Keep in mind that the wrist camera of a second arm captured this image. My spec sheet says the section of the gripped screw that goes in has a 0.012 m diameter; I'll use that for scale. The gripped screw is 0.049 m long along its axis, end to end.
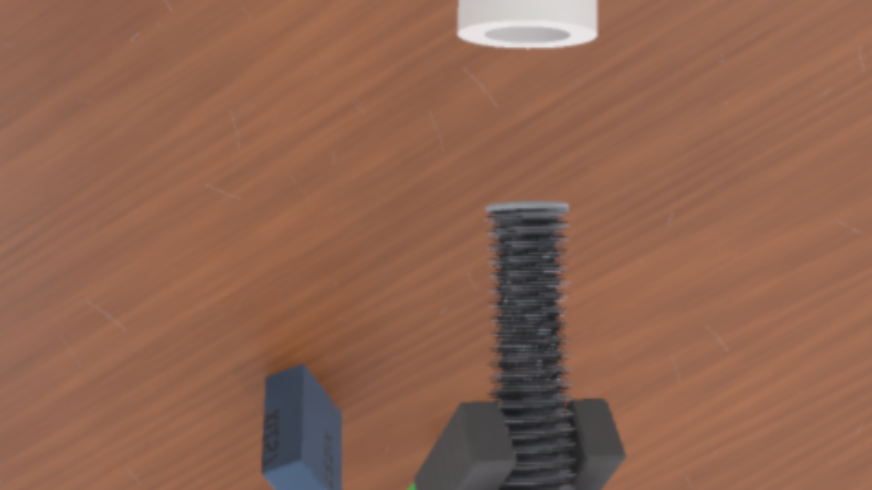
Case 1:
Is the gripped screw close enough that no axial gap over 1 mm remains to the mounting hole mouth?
No

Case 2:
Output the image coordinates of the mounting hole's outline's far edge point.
(527, 43)

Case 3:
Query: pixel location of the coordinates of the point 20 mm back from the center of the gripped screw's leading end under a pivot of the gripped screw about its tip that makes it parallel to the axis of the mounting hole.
(525, 354)

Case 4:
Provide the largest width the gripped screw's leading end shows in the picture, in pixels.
83 px

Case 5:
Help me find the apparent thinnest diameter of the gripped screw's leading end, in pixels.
6 px

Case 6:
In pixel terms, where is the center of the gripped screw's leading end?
(527, 204)

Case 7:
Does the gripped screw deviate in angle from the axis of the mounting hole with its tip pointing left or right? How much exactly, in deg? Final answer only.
Left, 1 degree

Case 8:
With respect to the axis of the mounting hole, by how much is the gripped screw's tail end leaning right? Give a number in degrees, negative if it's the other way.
+1

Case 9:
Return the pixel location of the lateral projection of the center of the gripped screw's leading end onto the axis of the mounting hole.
(525, 202)

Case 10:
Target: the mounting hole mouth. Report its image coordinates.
(527, 35)

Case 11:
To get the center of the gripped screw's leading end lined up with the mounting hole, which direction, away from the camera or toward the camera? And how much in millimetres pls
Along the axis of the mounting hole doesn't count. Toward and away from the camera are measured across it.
Toward, 2.5 mm

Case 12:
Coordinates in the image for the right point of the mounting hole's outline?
(570, 35)

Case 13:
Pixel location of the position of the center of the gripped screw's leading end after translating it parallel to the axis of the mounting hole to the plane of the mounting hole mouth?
(528, 38)

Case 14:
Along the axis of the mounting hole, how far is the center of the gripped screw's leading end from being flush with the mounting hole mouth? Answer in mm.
23.4 mm
